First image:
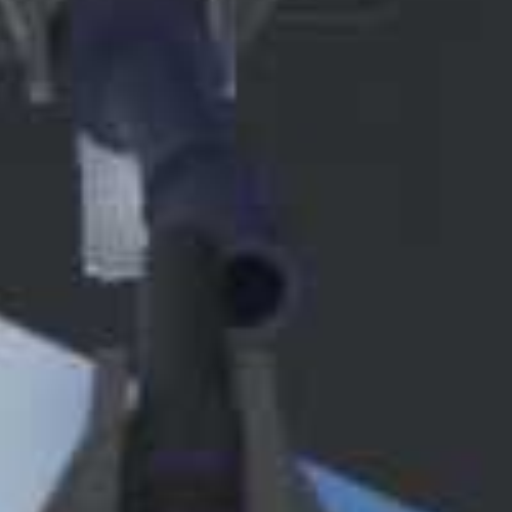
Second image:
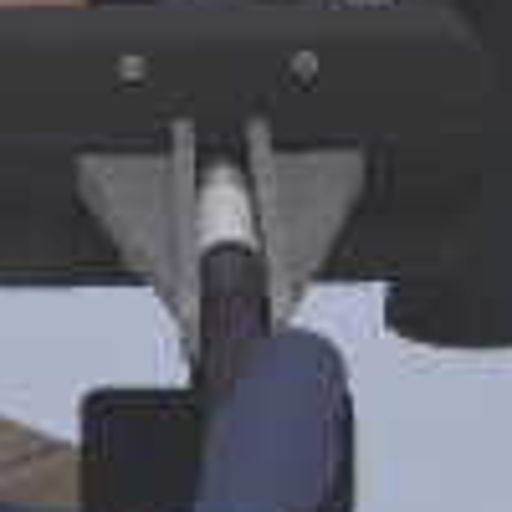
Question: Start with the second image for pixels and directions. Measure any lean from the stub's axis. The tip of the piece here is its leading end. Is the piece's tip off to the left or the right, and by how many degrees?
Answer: The right, 10.8°
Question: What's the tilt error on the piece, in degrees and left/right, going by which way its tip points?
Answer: 10.8° right
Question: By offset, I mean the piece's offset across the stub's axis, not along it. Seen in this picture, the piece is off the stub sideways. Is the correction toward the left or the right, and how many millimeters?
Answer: Toward the left, 7.8 mm
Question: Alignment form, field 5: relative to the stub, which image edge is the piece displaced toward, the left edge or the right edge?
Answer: Right edge
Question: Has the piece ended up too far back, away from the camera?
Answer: No
